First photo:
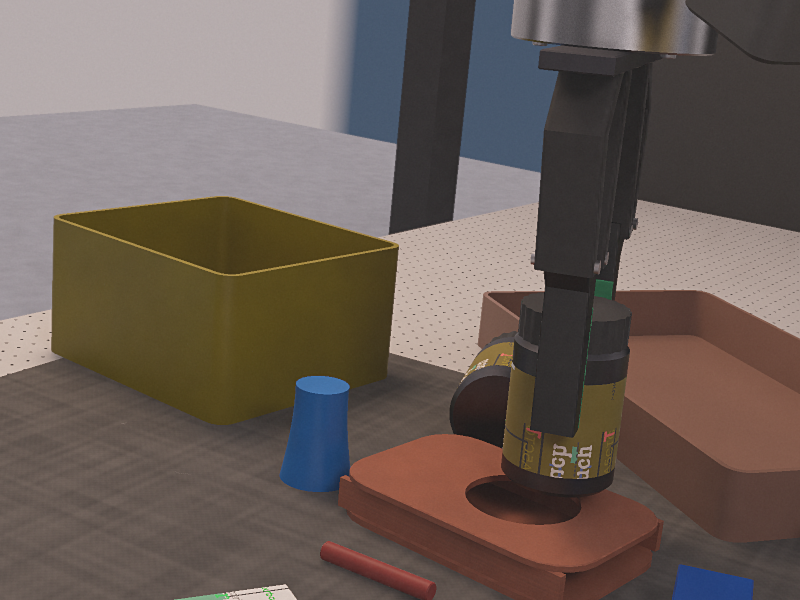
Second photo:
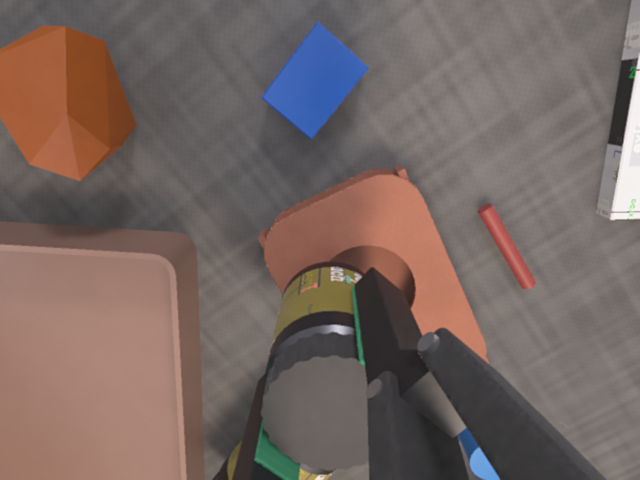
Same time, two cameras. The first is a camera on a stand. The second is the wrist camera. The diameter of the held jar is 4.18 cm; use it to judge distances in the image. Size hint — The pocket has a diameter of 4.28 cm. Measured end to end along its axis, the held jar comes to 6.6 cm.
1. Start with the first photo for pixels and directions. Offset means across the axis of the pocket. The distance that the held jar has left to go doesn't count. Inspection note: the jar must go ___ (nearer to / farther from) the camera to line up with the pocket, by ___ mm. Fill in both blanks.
Nearer to, 11 mm
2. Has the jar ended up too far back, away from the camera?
Yes
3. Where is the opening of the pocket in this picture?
(523, 498)
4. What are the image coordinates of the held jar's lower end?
(556, 476)
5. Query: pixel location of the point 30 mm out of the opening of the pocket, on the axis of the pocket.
(532, 422)
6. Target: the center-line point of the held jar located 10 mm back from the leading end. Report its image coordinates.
(559, 451)
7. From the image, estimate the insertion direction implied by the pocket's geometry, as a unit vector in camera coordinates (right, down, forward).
[-0.09, 0.96, 0.27]
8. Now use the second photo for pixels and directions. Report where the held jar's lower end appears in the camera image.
(330, 305)
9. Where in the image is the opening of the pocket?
(366, 292)
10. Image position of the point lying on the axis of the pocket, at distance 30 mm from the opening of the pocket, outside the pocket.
(372, 326)
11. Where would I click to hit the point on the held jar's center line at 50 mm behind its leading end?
(331, 379)
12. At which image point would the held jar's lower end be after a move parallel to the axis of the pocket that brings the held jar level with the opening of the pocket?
(330, 299)
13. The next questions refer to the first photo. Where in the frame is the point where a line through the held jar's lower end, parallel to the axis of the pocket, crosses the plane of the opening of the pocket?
(554, 491)
